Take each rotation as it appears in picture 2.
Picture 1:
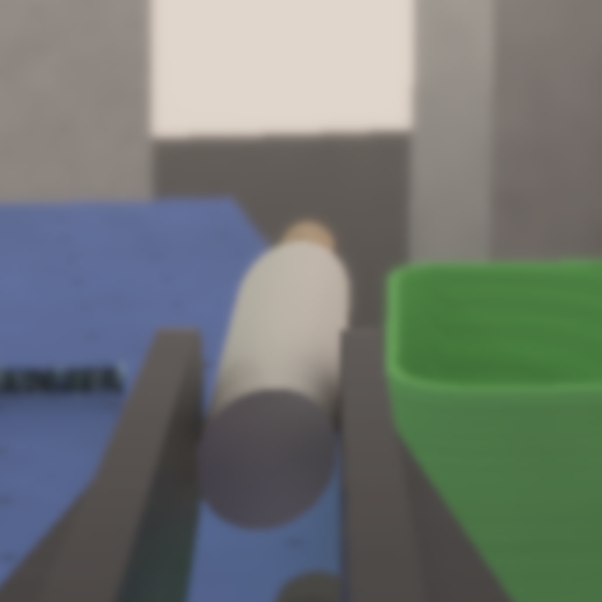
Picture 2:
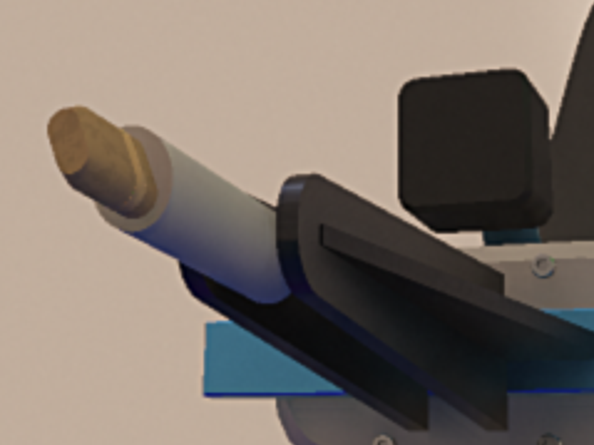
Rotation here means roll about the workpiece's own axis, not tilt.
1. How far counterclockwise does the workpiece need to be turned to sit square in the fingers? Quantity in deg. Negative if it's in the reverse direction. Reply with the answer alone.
-24
